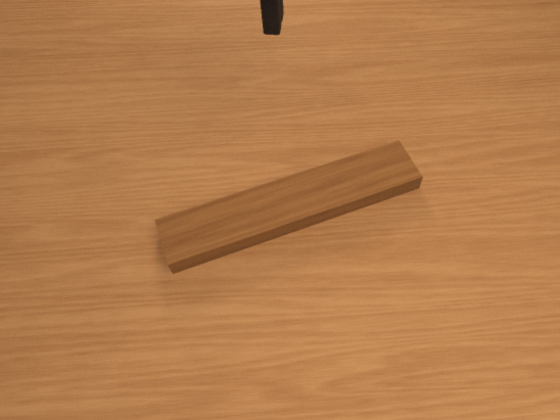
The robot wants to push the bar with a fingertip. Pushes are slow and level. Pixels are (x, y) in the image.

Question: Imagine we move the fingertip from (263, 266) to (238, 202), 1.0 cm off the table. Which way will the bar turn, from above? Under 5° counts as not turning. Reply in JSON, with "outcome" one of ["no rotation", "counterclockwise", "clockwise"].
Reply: {"outcome": "clockwise"}

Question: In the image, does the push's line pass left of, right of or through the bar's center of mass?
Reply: Left of it

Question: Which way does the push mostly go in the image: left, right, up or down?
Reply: up
